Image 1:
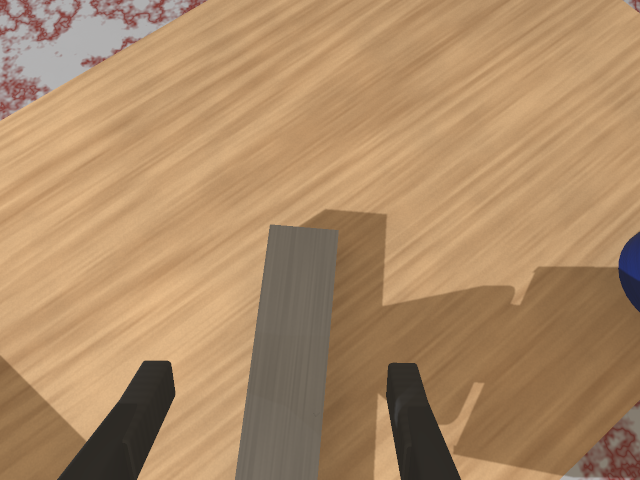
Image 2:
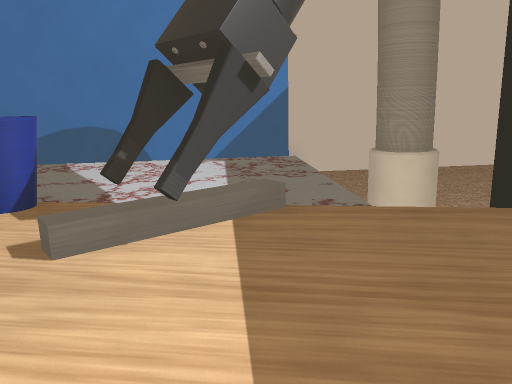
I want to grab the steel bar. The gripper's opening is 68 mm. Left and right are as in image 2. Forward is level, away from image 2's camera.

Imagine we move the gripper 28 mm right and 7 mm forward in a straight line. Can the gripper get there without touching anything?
Yes.
